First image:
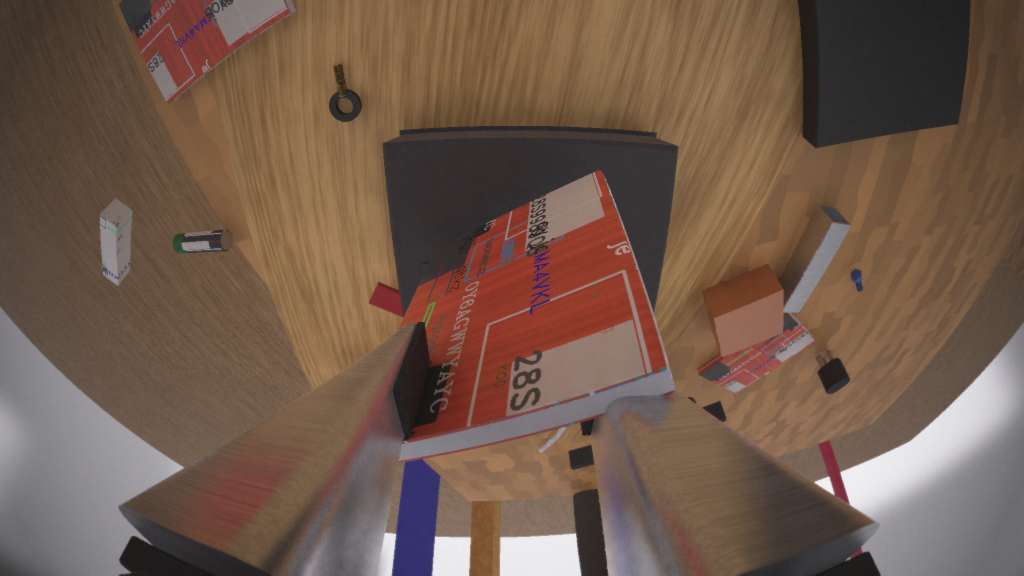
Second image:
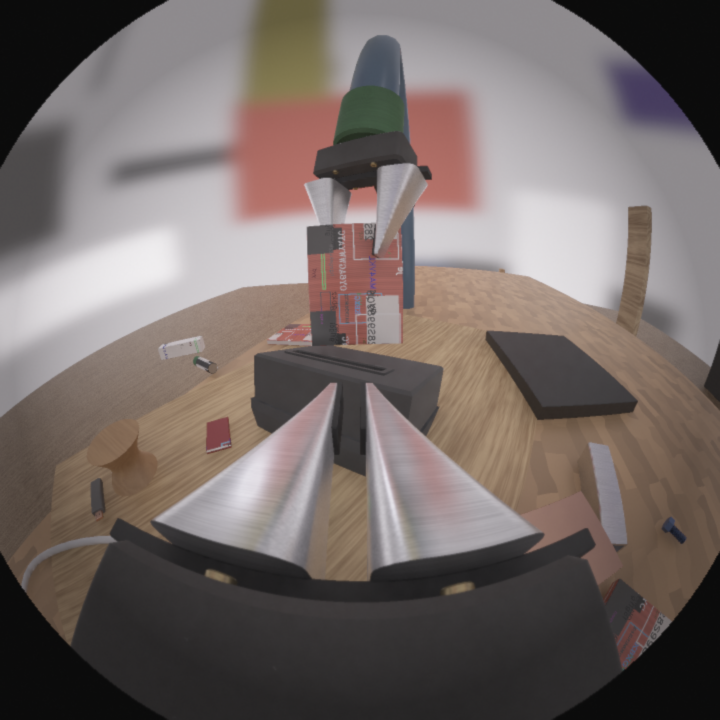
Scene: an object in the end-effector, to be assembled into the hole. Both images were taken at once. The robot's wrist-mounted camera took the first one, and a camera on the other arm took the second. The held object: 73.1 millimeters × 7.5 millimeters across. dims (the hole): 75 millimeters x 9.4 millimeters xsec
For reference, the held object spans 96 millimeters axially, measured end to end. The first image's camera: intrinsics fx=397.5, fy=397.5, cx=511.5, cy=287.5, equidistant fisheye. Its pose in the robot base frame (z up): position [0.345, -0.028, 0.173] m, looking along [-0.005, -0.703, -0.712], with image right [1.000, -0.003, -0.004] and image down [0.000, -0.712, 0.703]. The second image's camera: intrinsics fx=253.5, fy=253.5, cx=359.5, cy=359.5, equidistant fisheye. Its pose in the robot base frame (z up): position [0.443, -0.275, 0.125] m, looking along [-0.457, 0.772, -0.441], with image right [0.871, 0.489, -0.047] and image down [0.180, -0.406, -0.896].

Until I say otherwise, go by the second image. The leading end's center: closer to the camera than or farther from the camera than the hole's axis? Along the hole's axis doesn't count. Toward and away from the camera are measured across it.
farther
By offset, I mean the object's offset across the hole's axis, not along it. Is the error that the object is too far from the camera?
Yes
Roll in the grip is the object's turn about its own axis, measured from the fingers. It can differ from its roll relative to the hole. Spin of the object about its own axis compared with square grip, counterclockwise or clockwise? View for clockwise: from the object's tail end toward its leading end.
counterclockwise
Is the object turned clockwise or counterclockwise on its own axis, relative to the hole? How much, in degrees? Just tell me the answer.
29° counterclockwise
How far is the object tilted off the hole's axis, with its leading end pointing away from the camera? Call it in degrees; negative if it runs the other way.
4
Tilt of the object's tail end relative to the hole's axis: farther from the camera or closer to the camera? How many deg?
4° closer
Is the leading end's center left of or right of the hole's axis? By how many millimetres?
15.8 mm right
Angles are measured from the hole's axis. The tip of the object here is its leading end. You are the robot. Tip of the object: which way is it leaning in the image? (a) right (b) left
a
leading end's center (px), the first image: (517, 218)
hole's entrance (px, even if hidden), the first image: (517, 282)
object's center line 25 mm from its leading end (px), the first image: (511, 250)
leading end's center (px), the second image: (357, 343)
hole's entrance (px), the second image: (334, 359)
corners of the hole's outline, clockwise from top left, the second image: (291, 351), (299, 350), (386, 368), (380, 370)
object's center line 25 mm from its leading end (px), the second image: (356, 312)
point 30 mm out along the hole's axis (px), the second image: (338, 316)
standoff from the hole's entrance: 8.5 mm
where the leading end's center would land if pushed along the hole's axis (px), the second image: (356, 354)
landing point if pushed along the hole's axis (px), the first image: (516, 211)
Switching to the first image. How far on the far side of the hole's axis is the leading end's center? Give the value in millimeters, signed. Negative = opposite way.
-31.5
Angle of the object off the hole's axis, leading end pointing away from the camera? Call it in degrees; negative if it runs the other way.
-7
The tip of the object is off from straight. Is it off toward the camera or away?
toward
